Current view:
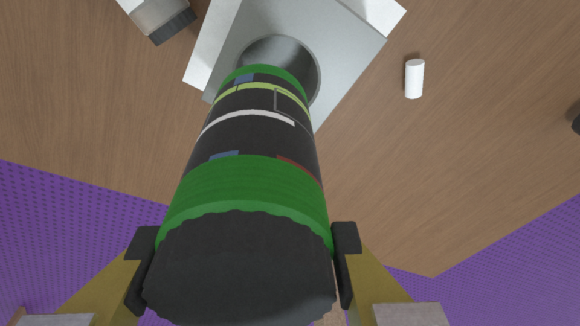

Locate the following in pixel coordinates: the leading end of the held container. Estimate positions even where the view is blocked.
(262, 107)

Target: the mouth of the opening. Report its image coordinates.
(276, 81)

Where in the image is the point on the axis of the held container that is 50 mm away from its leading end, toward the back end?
(257, 156)

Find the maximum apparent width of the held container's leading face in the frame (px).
85 px

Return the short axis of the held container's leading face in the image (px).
75 px

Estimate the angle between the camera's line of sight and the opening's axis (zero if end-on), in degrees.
23°

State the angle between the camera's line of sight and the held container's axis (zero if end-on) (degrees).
28°

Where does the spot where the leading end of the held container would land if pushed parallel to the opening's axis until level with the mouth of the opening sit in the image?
(264, 89)

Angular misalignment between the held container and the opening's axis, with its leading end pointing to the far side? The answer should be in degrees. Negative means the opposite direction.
0

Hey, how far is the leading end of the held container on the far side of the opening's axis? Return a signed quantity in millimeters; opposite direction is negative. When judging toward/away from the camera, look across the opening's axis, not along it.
6.5

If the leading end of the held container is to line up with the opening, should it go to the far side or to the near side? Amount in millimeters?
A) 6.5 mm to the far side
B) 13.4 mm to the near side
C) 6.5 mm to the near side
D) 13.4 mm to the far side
C
